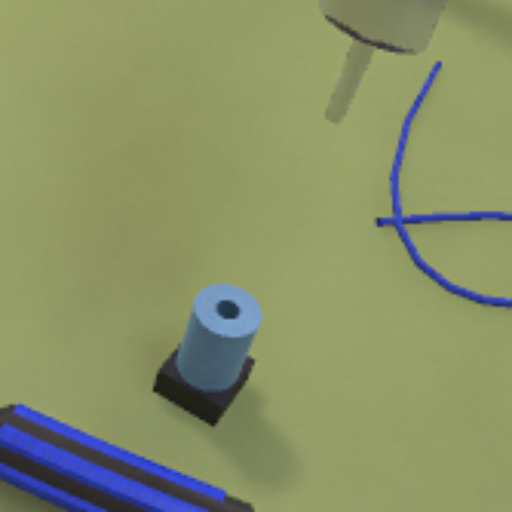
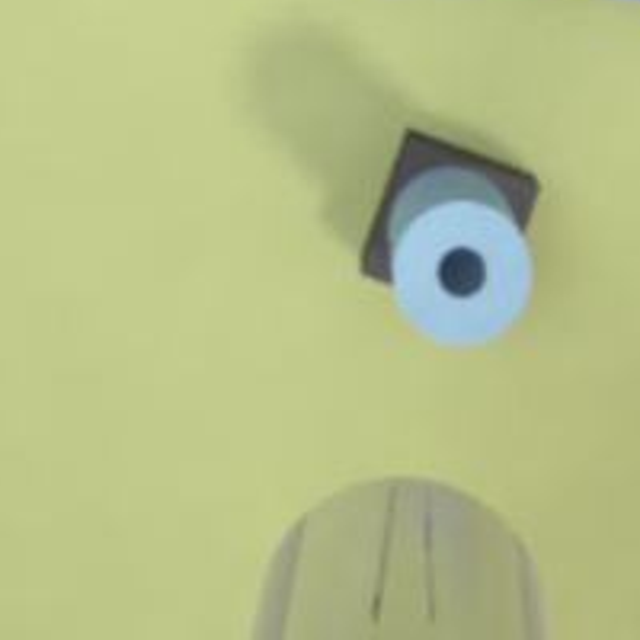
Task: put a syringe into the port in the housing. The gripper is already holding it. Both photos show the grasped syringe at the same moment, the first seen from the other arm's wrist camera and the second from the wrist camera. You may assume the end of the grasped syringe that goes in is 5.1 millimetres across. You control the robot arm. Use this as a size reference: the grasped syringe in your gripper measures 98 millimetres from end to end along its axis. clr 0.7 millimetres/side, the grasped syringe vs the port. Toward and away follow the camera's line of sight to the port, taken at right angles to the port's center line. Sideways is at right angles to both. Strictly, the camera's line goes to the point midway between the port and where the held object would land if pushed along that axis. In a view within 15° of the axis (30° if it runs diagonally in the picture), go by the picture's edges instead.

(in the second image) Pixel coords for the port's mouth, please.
(462, 272)

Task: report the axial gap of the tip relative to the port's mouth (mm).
59.7 mm

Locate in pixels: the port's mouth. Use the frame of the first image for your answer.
(228, 309)

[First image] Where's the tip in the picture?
(333, 118)

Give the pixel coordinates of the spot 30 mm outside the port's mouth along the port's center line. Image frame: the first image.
(257, 225)

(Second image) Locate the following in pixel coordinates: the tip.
(409, 501)

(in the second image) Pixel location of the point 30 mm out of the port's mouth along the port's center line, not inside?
(479, 339)

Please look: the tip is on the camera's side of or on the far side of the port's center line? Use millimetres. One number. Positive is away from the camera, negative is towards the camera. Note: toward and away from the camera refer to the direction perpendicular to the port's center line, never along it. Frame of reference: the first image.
7.6

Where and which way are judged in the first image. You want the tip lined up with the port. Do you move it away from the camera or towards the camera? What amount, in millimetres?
Towards, 7.6 mm

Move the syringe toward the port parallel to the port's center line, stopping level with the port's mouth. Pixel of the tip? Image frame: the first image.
(264, 300)

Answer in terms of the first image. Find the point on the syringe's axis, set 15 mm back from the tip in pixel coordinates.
(357, 60)

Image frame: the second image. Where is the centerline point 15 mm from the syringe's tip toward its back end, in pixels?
(405, 575)

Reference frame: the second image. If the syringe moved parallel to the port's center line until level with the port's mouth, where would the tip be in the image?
(393, 324)

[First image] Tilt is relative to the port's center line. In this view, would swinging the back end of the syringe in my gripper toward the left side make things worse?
No

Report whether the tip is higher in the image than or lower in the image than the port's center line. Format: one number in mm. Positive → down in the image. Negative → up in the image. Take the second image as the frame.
6.4

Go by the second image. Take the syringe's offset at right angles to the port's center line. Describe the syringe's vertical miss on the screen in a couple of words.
Too far down
